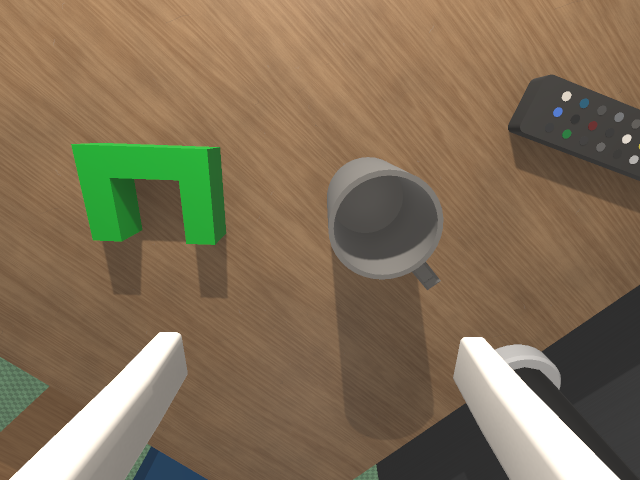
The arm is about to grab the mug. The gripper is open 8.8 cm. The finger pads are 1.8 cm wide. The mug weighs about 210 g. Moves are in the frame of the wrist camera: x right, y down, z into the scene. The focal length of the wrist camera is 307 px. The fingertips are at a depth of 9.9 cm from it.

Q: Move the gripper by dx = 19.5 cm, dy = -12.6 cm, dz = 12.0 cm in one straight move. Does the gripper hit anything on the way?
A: No.
